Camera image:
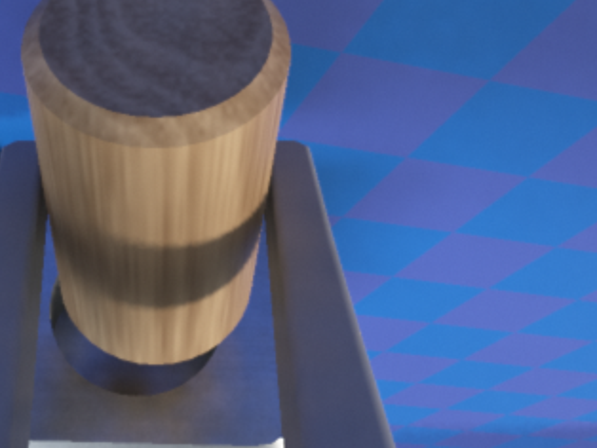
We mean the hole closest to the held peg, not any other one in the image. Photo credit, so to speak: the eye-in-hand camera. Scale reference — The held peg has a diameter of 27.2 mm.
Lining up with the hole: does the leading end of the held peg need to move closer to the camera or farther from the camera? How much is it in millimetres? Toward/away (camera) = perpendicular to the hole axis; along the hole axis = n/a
0.4 mm farther
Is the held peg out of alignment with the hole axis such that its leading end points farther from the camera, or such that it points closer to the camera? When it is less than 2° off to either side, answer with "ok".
Closer
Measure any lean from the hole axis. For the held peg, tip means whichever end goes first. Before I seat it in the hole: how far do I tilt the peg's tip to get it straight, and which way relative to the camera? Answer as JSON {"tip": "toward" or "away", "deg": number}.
{"tip": "away", "deg": 6}
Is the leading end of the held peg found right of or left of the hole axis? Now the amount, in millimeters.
1.9 mm right
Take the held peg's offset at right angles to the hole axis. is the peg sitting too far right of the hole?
yes
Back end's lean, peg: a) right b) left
b
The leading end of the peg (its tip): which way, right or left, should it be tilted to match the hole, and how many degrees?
Left, 6°
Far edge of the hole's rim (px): (153,229)
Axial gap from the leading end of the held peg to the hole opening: 13.2 mm
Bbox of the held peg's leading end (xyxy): [75, 213, 236, 355]
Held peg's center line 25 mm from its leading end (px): (155,180)
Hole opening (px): (137,307)
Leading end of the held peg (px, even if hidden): (155,280)
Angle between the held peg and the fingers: 90°
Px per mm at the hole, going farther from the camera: 6.1
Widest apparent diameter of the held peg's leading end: 160 px
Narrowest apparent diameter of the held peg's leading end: 143 px
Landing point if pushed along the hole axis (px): (148,312)
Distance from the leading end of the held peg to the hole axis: 1.9 mm
